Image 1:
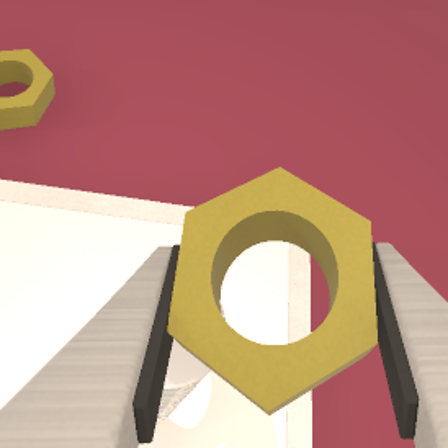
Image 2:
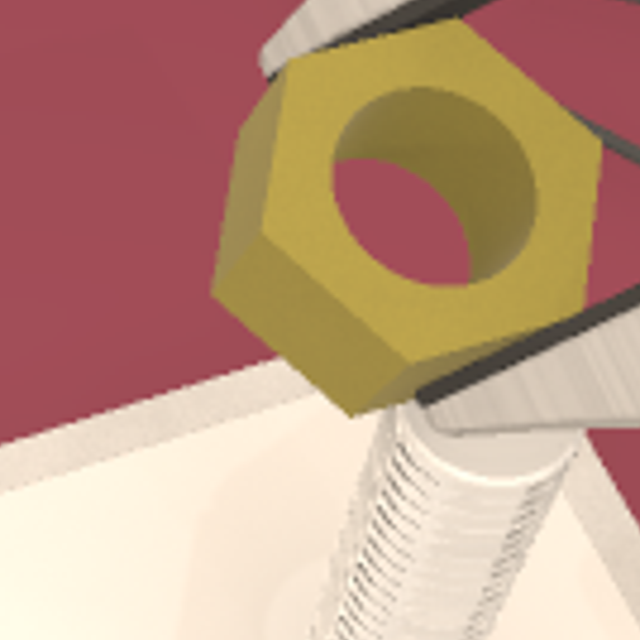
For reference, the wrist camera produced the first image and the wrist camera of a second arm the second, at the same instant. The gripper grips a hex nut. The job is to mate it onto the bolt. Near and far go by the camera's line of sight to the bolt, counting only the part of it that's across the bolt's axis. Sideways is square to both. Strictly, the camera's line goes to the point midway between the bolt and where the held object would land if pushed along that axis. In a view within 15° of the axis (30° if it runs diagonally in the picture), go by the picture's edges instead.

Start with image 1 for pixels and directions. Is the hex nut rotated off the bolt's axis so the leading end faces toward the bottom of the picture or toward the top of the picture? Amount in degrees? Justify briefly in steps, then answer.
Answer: Leading end at (275, 296)
10 mm back along its center line: (274, 283)
If it were straight, that would be at (289, 280)
The difference has a component of 3.9 px toward the bottom of the picture
At about 6.03 px/mm, that's 3.9 / 6.03 = 0.6 mm
Its top leans asin(0.6 / 10) = 3° that way, so its leading end points toward the top of the picture
=> up, 3°
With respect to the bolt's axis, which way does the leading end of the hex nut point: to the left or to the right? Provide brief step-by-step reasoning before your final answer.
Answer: Leading end at (275, 296)
10 mm back along its center line: (274, 283)
If it were straight, that would be at (289, 280)
The difference has a component of 14.5 px to the left
At about 5.57 px/mm, that's 14.5 / 5.57 = 2.6 mm
Its top leans asin(2.6 / 10) = 15° that way, so its leading end points to the right
=> right
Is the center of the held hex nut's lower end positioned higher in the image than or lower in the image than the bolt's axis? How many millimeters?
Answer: higher, 5.0 mm
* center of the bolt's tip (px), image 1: (174, 326)
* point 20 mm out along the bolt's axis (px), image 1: (189, 295)
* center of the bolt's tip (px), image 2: (490, 400)
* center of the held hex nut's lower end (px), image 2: (373, 251)
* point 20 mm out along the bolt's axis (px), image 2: (535, 289)
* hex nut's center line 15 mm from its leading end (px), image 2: (427, 194)
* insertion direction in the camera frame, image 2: [0.01, 0.52, 0.86]
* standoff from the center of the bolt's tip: 5.2 mm
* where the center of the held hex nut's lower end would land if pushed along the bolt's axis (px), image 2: (365, 280)
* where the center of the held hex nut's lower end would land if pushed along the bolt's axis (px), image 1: (268, 304)
